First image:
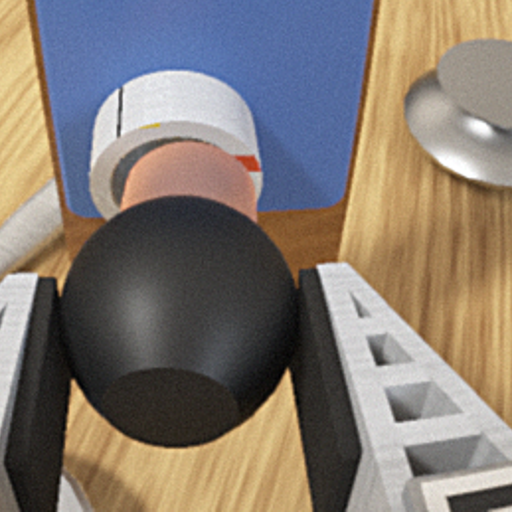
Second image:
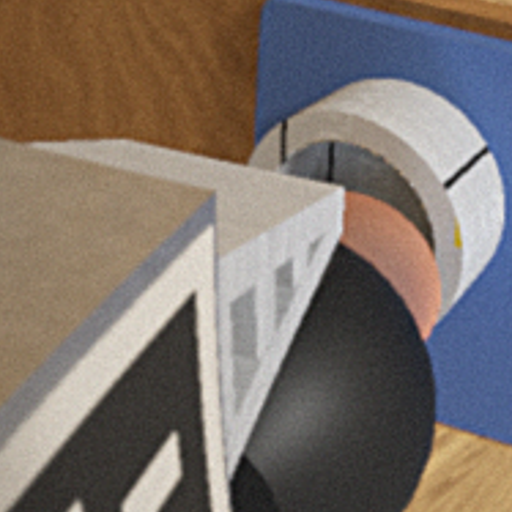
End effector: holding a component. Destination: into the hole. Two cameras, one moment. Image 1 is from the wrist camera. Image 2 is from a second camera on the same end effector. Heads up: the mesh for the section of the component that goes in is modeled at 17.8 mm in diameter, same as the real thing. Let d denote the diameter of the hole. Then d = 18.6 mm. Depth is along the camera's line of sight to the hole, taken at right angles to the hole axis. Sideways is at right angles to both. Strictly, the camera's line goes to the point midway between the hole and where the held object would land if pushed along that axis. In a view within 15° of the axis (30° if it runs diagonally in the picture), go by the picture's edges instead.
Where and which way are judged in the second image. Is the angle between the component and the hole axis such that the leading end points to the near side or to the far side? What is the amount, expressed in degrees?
10 degrees to the far side

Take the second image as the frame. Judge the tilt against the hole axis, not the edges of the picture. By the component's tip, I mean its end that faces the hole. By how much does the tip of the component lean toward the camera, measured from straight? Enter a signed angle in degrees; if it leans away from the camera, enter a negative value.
-10°
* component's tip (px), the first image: (190,193)
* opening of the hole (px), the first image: (176,187)
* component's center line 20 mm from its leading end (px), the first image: (181,293)
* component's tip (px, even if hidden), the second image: (352,278)
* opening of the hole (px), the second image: (346,232)
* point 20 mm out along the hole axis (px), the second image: (237,326)
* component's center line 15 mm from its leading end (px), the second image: (298,349)
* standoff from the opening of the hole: 4.5 mm
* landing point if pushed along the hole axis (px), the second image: (373,258)
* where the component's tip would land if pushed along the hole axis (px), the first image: (189,171)
